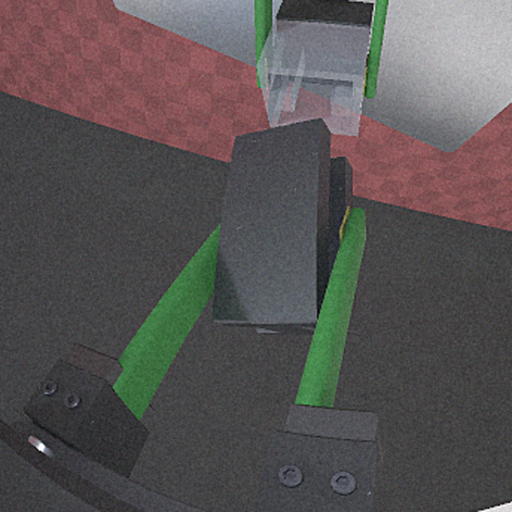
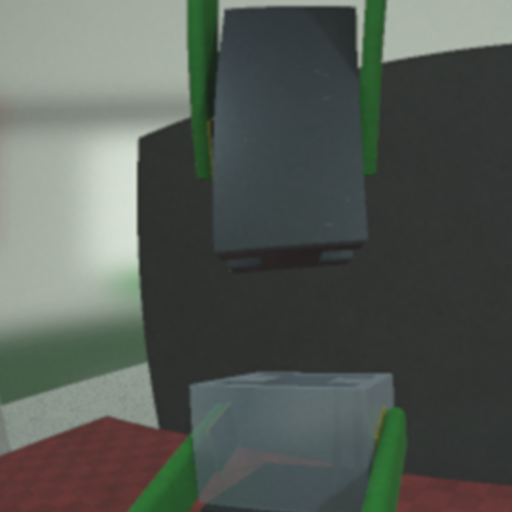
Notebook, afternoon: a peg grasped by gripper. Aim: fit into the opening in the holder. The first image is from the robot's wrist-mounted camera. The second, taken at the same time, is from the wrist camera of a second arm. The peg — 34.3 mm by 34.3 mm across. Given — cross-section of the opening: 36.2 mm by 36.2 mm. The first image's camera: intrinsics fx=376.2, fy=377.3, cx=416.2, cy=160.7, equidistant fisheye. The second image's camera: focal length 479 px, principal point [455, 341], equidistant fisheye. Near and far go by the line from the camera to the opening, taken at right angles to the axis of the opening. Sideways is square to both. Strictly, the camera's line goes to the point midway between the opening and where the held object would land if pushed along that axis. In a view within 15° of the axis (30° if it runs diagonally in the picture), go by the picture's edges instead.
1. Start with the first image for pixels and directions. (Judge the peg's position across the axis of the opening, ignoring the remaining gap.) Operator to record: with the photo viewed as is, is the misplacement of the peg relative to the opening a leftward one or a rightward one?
Leftward
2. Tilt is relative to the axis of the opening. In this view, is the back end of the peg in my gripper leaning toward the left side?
No
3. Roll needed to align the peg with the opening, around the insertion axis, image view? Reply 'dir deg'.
cw 20
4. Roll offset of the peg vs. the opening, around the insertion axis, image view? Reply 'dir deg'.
ccw 20
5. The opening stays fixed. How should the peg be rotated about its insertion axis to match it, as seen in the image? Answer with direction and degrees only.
clockwise 20 degrees
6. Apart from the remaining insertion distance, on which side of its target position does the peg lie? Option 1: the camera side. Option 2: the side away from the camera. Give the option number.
1
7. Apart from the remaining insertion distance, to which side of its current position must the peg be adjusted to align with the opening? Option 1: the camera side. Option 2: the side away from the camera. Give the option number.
2
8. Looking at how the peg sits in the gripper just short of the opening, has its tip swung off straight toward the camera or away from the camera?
Its tip has swung 3° away from the camera.
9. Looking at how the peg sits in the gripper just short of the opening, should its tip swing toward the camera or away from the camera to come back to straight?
Its tip should swing 3° toward the camera.
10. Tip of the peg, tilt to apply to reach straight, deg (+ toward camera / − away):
3°
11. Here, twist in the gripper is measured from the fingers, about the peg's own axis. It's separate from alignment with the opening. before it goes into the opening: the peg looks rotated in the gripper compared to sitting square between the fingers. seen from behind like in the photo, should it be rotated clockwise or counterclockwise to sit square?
clockwise
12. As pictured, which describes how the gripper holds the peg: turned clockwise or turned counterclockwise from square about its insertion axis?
It's held turned counterclockwise from square.
